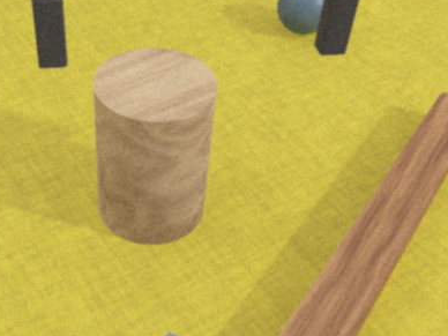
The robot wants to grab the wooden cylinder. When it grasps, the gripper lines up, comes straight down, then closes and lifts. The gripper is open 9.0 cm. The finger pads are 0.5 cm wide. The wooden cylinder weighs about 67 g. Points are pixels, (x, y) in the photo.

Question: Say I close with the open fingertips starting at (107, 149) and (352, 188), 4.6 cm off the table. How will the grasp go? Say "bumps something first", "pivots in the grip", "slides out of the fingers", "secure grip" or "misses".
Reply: bumps something first
